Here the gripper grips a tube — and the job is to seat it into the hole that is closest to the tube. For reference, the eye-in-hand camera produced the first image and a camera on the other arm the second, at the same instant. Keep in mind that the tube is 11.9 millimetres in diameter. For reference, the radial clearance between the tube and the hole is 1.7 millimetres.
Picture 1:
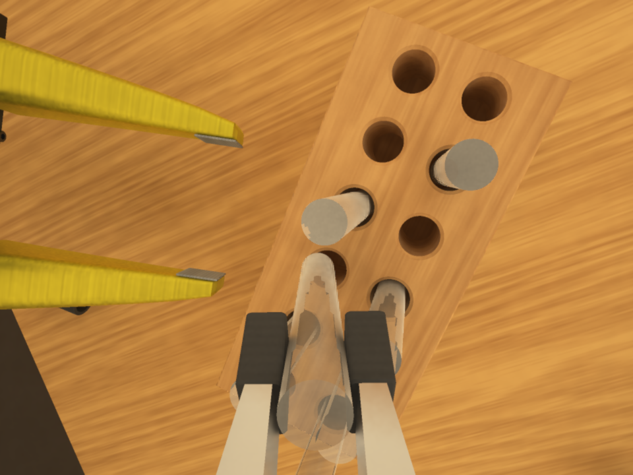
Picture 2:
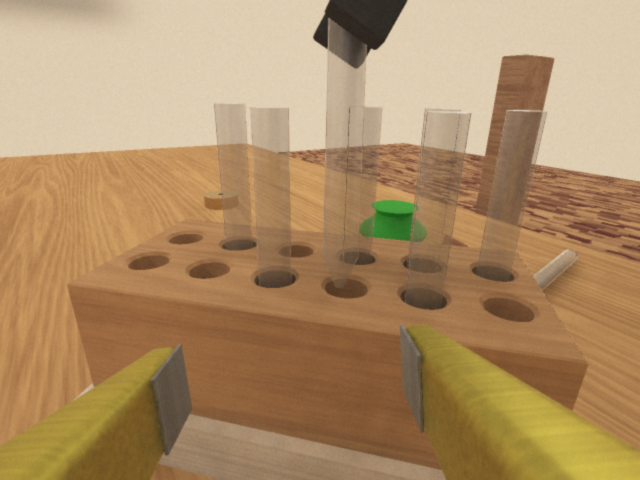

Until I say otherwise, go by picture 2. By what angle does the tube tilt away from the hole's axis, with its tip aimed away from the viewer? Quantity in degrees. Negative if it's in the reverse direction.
-12
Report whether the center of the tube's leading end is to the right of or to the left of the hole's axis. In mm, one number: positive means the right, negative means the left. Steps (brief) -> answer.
Tip at (339, 286), hole at (346, 285)
Gap along the axis ≈ 1.5 mm
Pushed straight in, it lands at (339, 290)
Its miss has a component of 6.6 px to the left
Scale that way ≈ 2.88 px/mm
Offset = 6.6 / 2.88 = 2.3 mm
Final answer: -2.3
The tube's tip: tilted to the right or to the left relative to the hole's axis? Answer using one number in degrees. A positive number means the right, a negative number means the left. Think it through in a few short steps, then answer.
Tip at (339, 286)
50 mm back along its center line: (344, 135)
If it were straight, that would be at (345, 135)
The difference has a component of 1.6 px to the left
At about 3.28 px/mm, that's 1.6 / 3.28 = 0.5 mm
Its rear end leans asin(0.5 / 50) = 1° that way, so its tip points to the right
Final answer: +1
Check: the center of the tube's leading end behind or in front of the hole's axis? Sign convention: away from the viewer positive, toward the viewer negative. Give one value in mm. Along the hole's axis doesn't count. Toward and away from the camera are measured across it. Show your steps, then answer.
Picture 2: tip at (339, 286), hole at (346, 285)
Picture 1: tip at (317, 262), hole at (326, 270)
Let g be the gap along the axis, d the offset away from picture 2's camera, and s the offset to the right in picture 2
s ≈ -2.3 mm
In picture 2 it looks -0.6 mm out along the axis: 0.88 g + 0.48 d = -0.6
In picture 1 it looks -4.5 mm across the axis (right is positive): 0.88 d + 0.48 s = -4.5
Solving: g = 1.4 mm, d = -3.9 mm
Final answer: -3.9
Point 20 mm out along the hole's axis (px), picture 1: (316, 281)
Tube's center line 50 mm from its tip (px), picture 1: (317, 302)
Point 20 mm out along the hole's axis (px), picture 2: (348, 232)
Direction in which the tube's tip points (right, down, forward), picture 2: [-0.02, 0.99, 0.17]
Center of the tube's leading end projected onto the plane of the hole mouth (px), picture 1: (318, 261)
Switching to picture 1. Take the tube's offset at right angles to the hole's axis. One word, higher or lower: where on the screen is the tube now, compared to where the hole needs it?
higher
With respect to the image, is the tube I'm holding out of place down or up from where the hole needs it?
up
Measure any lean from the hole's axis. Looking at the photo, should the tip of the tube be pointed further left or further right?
It should be pointed further right.
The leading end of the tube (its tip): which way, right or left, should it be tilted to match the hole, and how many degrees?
Right, 12°
